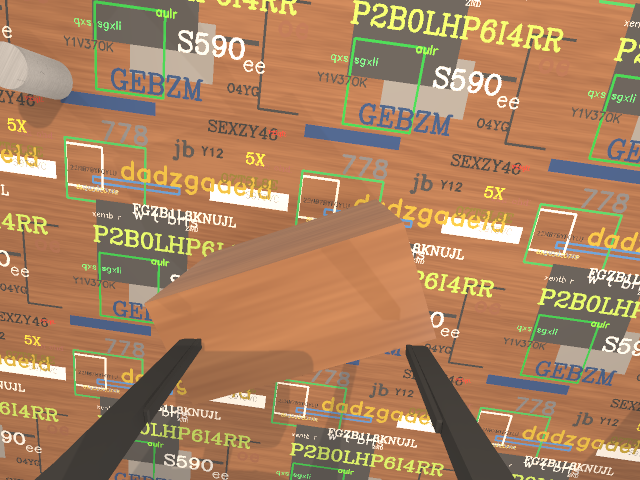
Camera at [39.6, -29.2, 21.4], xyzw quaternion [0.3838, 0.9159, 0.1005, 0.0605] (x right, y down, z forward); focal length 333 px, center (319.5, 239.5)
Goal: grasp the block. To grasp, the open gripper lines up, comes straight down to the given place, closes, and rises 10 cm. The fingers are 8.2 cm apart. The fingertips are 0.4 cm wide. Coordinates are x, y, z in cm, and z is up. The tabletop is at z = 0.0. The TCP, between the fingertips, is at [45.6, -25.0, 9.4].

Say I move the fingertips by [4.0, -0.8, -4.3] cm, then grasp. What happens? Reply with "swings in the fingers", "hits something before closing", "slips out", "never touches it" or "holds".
slips out
